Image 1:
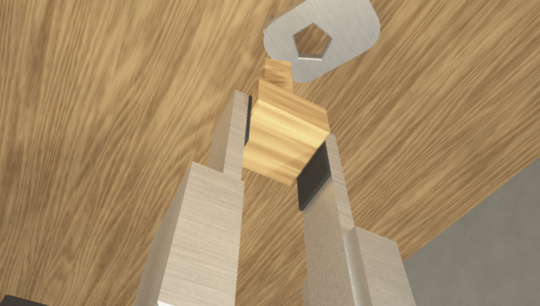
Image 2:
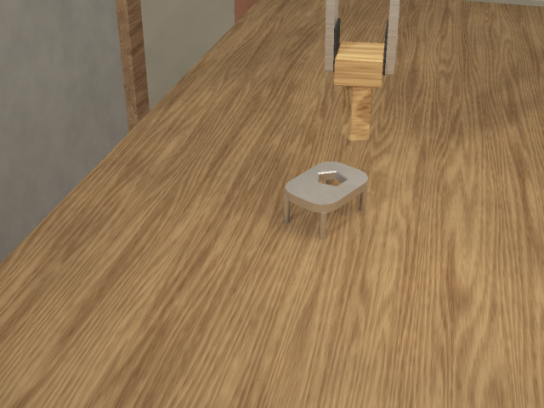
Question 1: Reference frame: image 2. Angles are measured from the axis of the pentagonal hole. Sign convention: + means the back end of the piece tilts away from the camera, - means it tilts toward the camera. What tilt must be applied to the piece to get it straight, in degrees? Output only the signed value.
+3
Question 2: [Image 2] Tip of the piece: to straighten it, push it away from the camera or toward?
Toward
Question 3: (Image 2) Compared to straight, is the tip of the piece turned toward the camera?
No
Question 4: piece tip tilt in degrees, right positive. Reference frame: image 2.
2
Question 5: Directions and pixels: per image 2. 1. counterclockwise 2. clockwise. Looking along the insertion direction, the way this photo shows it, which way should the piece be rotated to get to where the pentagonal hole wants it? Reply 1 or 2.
2
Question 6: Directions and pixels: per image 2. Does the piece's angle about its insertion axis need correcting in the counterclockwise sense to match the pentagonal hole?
No.
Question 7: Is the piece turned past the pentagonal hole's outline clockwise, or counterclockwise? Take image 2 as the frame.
counterclockwise
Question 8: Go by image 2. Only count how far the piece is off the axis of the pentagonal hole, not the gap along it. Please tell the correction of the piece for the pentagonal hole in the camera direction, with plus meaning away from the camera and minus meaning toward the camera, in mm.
-12.4 mm
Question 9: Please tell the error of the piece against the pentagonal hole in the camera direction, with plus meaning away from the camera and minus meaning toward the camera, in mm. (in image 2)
+12.4 mm
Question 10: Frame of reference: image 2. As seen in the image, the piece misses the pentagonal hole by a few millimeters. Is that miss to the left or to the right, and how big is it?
To the right, 16.6 mm
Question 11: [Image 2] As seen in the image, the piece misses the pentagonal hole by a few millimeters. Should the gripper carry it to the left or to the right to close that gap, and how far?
To the left, 16.6 mm
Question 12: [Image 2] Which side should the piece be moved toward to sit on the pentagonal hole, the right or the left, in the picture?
left
